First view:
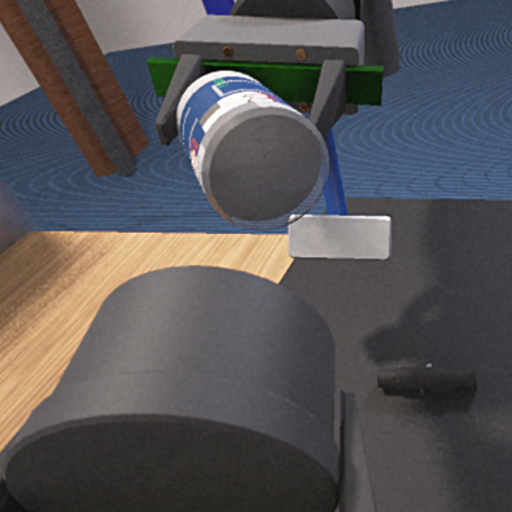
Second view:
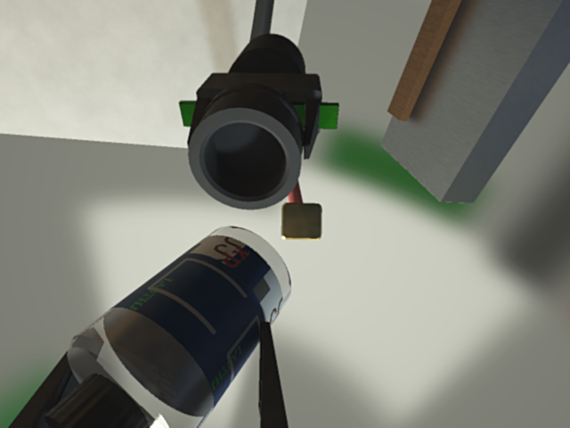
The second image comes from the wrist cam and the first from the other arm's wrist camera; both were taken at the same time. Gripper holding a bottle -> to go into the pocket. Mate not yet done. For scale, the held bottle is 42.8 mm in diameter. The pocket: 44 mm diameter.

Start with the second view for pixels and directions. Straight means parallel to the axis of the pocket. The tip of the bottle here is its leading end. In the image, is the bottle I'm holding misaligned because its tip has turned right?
Yes

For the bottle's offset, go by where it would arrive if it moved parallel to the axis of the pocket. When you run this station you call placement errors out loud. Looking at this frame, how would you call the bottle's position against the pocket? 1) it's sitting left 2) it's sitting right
2

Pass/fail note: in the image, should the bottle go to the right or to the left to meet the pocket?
To the left

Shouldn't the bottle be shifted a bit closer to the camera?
Yes

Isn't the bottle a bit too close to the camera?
No
